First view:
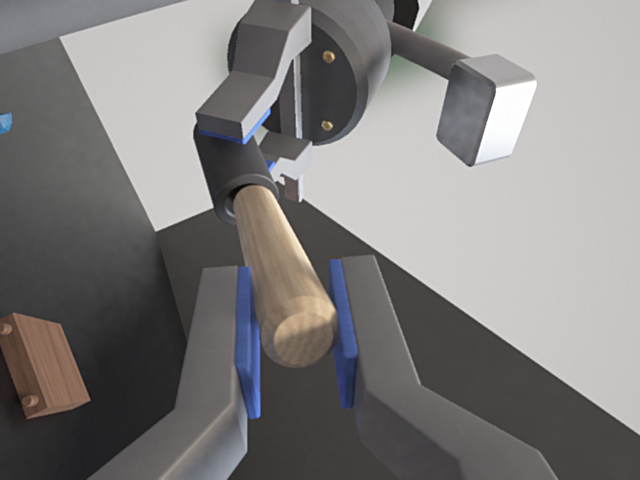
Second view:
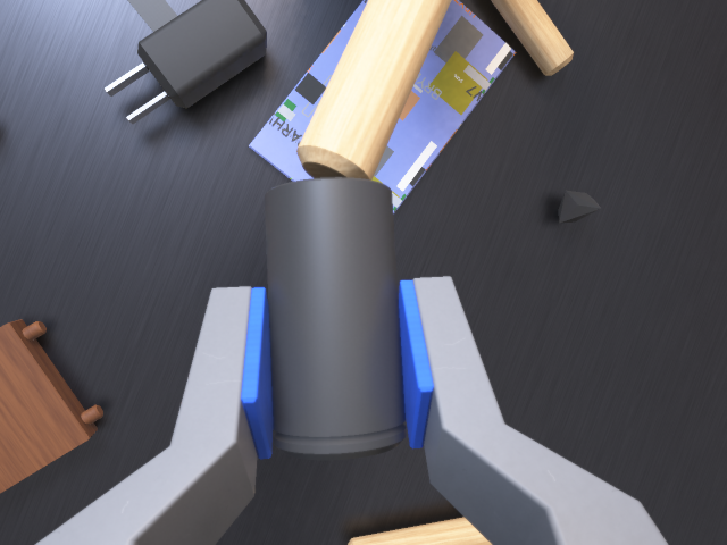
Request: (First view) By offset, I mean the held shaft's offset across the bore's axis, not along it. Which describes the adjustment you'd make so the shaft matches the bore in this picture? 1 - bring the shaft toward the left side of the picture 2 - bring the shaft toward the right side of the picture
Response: 1
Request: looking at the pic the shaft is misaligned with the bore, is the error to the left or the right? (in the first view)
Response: to the right
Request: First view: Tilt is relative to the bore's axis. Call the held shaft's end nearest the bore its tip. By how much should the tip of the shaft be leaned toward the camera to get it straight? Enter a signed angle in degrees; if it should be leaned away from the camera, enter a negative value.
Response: 27°
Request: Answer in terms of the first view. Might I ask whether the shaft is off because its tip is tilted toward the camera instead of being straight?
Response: No
